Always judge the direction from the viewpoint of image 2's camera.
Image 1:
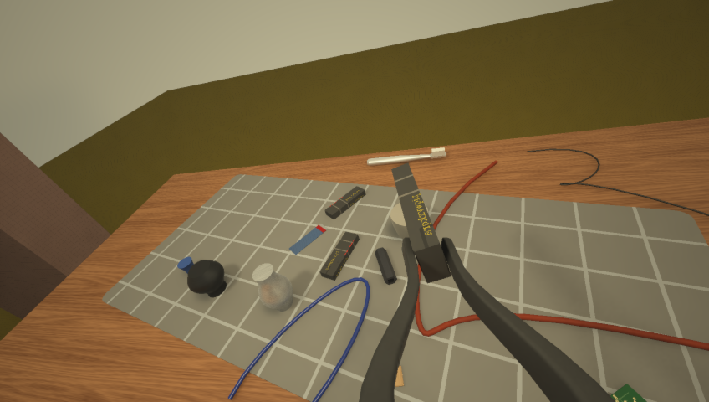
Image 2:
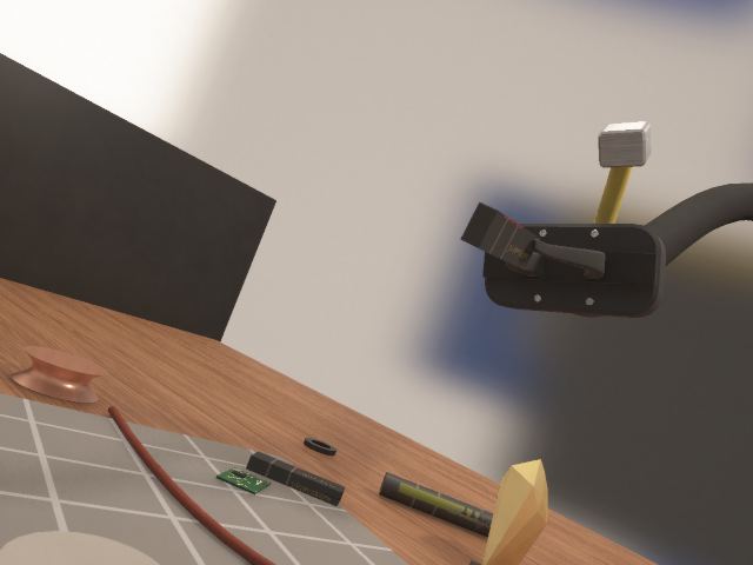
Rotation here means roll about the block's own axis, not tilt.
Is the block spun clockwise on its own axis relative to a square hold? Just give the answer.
Yes

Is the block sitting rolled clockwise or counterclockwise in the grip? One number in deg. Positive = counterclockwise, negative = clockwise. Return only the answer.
-24
